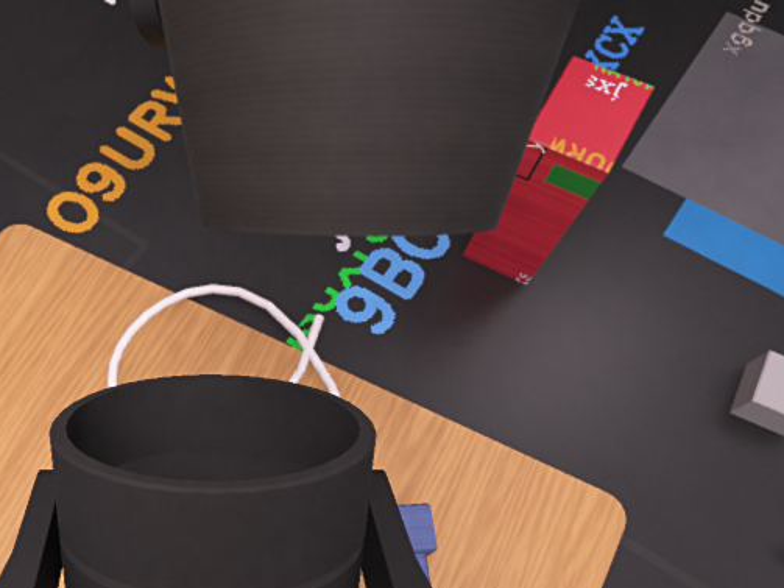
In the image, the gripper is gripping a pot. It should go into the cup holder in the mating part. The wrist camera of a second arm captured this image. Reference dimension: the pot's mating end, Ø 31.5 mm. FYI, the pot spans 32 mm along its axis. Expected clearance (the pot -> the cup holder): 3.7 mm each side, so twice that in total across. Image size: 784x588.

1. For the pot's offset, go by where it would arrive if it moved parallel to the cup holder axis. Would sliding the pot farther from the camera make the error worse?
No
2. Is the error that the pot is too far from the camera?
No
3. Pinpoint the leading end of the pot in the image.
x=343, y=224
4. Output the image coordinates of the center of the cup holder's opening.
x=212, y=419
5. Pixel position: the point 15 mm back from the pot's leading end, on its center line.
x=355, y=66
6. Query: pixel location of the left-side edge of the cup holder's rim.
x=71, y=414
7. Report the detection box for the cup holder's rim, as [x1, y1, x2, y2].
[66, 377, 359, 480]
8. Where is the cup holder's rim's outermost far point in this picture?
x=223, y=377
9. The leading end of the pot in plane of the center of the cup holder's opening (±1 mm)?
No
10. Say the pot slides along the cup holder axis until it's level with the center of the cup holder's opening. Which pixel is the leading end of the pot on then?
x=325, y=438
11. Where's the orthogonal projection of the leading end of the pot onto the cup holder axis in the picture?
x=213, y=219
